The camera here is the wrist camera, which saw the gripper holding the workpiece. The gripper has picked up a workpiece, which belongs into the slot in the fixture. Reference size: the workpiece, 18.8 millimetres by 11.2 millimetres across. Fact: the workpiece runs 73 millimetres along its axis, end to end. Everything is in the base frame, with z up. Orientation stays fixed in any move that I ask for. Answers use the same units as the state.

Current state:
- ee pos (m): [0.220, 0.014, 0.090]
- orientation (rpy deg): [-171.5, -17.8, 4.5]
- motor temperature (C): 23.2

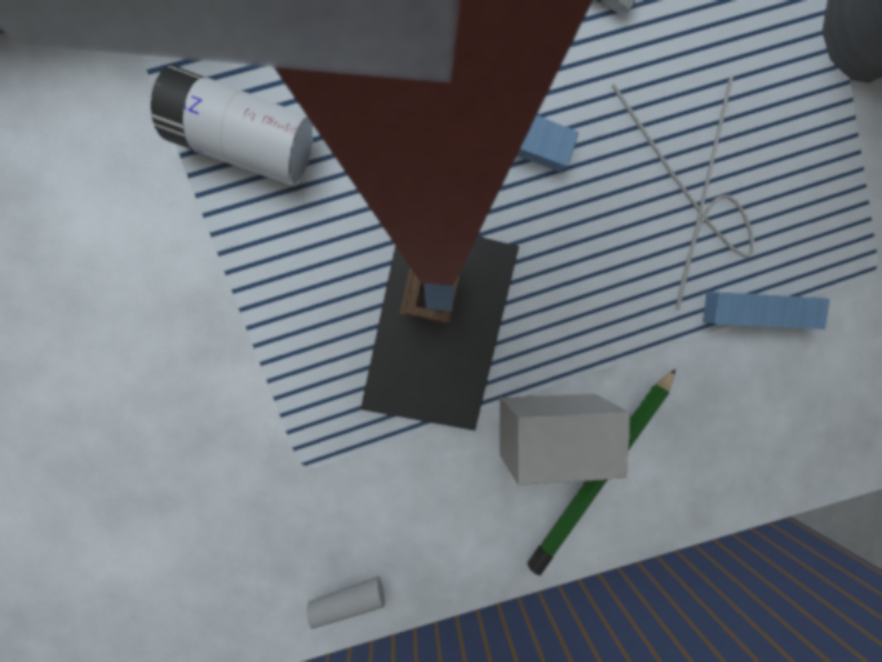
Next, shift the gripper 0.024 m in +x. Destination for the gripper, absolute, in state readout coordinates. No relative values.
[0.244, 0.014, 0.090]
